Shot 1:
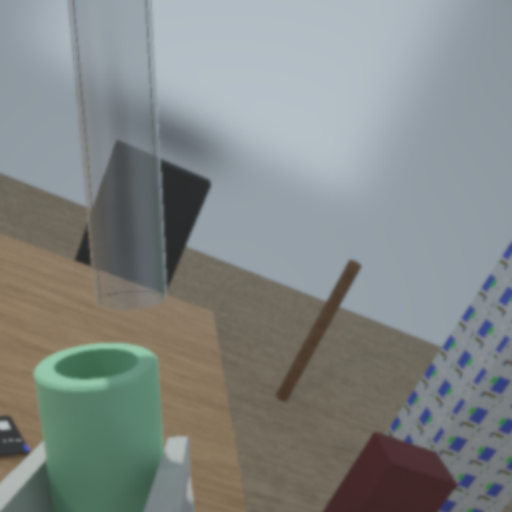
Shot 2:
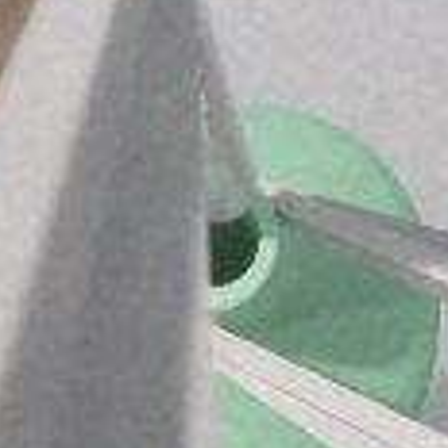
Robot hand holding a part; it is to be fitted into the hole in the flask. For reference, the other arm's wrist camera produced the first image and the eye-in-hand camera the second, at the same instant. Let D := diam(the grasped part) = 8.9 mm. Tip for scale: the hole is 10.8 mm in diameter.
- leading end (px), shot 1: [131, 299]
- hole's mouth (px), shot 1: [96, 362]
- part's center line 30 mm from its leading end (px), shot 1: [112, 33]
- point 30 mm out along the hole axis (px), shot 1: [71, 114]
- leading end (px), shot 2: [221, 182]
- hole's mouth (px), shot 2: [217, 238]
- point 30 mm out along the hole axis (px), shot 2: [191, 187]
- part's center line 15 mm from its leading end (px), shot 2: [210, 152]
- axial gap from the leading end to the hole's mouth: 8.1 mm
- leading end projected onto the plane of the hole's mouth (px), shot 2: [227, 196]
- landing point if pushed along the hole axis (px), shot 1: [136, 359]
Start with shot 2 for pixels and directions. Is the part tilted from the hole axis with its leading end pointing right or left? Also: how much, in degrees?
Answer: 0°
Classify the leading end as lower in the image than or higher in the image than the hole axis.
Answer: higher
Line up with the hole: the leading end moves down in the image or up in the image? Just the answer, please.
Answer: down
